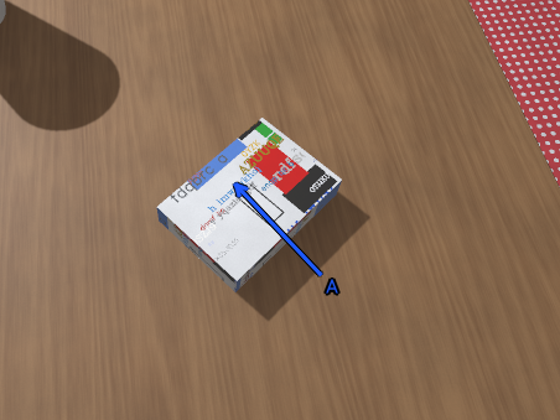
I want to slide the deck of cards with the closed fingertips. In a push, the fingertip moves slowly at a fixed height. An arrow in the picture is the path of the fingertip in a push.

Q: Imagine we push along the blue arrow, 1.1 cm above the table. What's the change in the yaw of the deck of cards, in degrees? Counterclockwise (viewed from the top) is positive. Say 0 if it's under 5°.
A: 0
